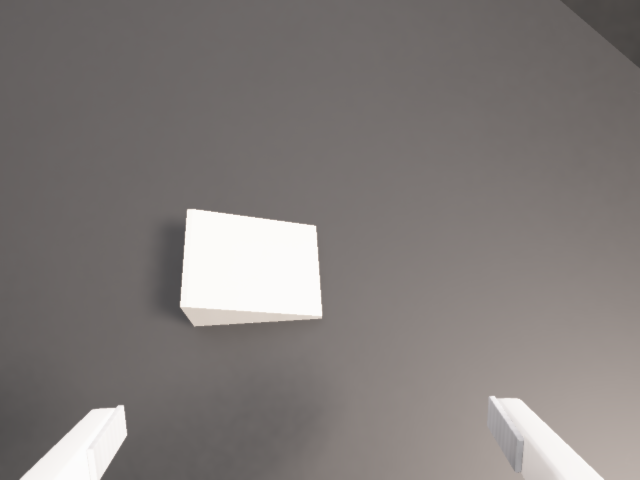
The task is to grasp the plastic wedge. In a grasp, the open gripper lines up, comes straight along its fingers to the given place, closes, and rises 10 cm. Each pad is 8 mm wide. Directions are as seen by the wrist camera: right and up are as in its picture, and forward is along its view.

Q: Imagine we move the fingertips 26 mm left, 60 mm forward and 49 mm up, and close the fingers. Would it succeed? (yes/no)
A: no

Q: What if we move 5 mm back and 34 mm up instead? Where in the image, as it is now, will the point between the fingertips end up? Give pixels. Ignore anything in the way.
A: (307, 266)

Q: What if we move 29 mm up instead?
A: (307, 286)
